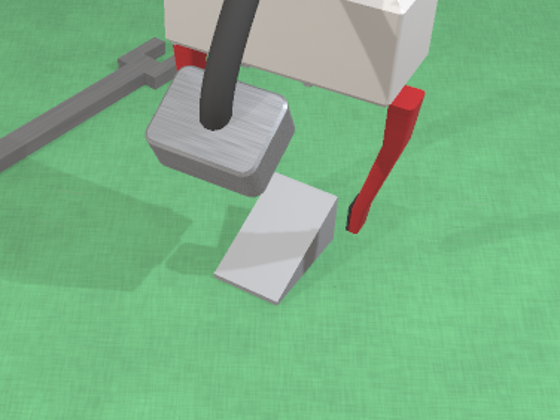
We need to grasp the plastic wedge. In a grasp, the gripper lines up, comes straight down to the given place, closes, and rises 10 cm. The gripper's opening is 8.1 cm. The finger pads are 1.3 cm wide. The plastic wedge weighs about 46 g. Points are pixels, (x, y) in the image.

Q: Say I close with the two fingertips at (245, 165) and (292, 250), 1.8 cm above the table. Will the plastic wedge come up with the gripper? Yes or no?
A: No
